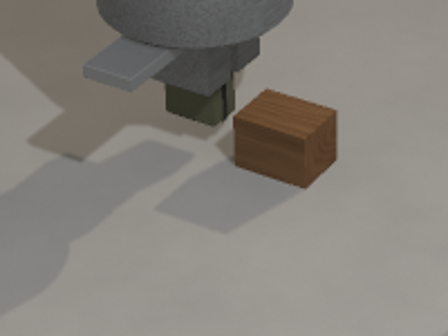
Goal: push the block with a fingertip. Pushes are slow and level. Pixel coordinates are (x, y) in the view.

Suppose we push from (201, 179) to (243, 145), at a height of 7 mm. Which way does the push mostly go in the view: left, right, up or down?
right

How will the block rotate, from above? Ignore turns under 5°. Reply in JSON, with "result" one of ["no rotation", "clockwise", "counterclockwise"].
{"result": "clockwise"}
